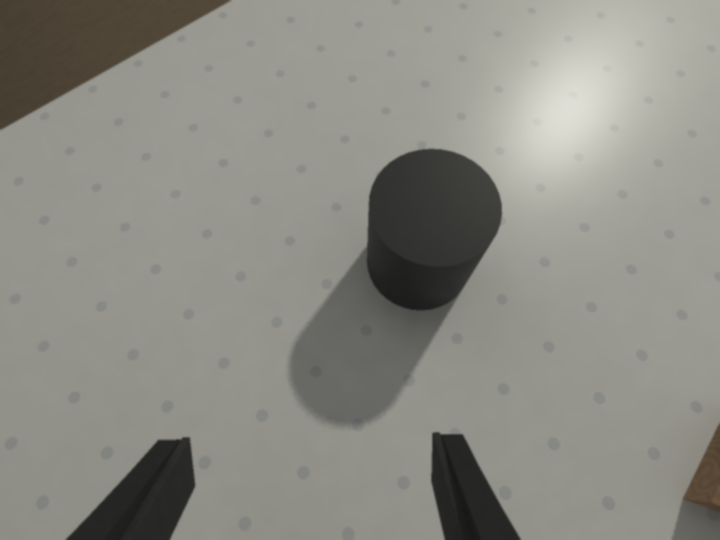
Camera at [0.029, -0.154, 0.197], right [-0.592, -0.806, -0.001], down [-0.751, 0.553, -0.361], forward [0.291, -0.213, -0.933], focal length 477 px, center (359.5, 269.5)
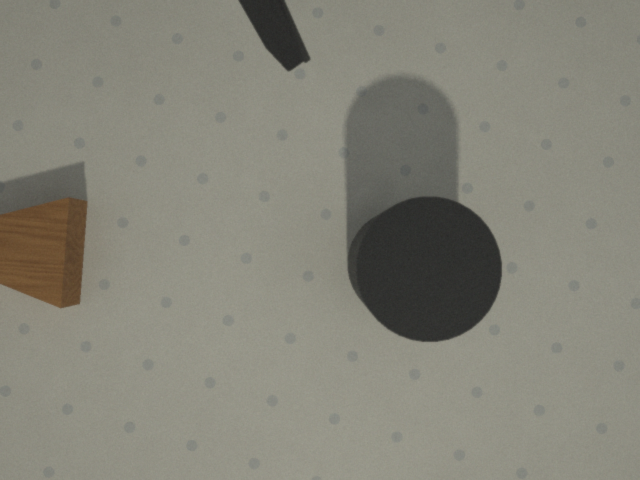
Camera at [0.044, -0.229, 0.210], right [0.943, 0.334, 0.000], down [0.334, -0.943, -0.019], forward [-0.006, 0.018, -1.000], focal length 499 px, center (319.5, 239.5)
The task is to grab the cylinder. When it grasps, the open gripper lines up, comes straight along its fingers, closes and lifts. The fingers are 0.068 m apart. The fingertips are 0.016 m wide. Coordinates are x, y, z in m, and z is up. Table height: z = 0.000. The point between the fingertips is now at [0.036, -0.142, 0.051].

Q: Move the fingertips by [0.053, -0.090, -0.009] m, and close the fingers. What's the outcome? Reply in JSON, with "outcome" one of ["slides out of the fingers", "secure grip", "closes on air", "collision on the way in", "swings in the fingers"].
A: {"outcome": "secure grip"}
